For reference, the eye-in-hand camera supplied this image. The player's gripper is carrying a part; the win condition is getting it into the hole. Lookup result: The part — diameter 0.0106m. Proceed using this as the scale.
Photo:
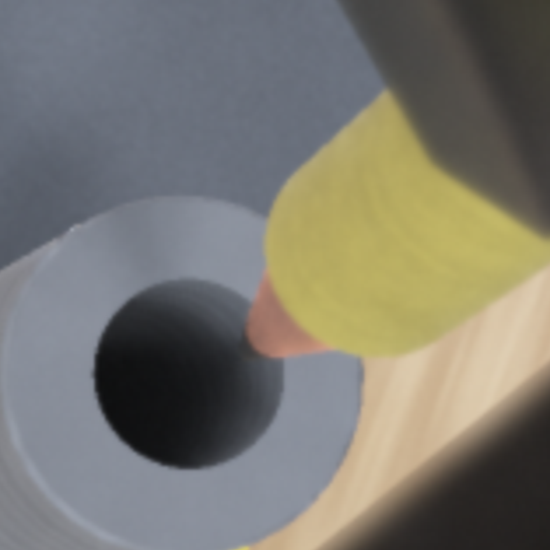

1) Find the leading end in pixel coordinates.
[247, 350]
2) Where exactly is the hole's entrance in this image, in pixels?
[190, 373]
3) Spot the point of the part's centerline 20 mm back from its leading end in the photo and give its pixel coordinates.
[363, 259]
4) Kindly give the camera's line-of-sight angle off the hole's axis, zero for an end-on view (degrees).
20
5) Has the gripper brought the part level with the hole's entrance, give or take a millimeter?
no
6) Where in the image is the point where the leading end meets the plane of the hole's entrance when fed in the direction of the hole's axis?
[177, 379]
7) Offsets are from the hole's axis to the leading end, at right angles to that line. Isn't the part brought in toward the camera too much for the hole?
Yes
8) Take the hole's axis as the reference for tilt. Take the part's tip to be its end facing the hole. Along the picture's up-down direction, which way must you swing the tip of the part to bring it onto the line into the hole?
Upward
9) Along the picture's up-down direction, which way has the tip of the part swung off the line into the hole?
Downward
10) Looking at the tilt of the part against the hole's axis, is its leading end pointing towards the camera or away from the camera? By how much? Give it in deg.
2 deg away
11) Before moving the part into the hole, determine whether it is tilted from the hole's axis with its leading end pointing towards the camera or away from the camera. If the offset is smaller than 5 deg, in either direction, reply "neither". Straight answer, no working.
neither
